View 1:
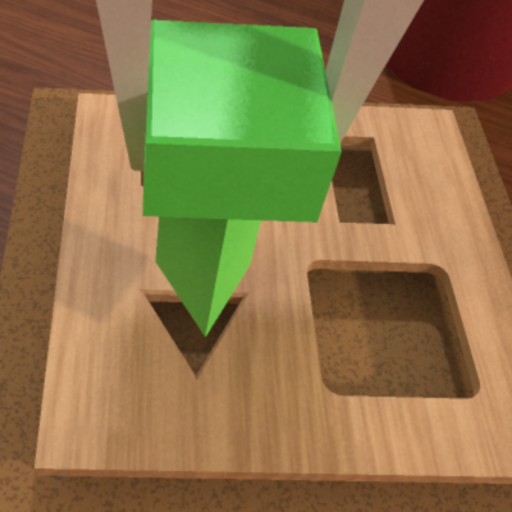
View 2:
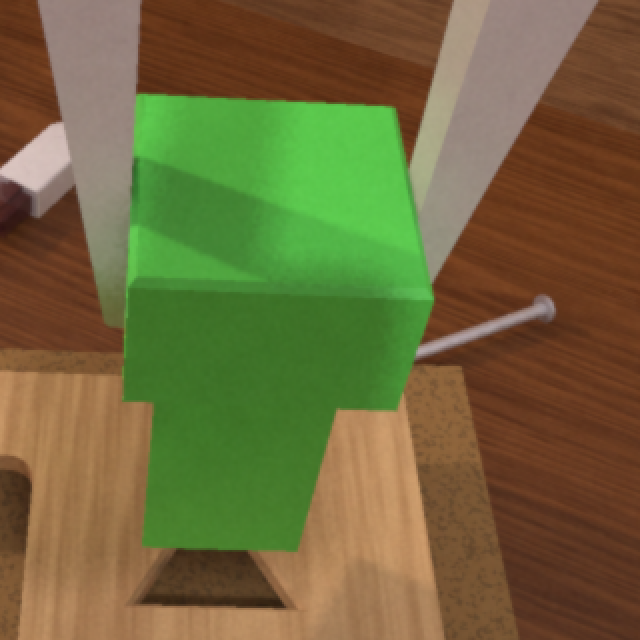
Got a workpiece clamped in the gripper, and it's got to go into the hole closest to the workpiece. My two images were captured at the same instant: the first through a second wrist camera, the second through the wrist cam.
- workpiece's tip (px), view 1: (203, 286)
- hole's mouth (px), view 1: (194, 319)
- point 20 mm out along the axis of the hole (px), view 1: (200, 283)
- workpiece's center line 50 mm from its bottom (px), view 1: (223, 170)
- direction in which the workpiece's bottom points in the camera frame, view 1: [-0.07, 0.65, 0.76]
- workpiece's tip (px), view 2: (218, 511)
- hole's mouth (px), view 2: (215, 562)
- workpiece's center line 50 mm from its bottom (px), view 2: (249, 329)
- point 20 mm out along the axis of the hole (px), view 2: (225, 505)
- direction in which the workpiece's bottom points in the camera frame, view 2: [-0.07, 0.65, 0.76]
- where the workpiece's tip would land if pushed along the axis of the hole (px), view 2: (209, 562)
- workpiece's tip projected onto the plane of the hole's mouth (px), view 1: (198, 319)

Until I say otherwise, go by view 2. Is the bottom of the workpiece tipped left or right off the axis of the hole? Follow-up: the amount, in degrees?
0.0°

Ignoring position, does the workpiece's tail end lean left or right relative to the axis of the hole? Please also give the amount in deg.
0.0°

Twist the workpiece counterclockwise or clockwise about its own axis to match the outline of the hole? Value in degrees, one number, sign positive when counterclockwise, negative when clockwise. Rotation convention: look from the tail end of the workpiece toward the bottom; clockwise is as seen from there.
0.0

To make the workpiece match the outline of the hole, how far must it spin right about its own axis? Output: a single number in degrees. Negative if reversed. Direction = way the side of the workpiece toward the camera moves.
0.0

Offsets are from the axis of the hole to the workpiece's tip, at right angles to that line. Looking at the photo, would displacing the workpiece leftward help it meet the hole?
No

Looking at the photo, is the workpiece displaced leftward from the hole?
Yes

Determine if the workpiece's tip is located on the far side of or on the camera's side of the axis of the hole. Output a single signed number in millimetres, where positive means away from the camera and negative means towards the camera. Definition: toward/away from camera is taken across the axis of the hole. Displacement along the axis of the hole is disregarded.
0
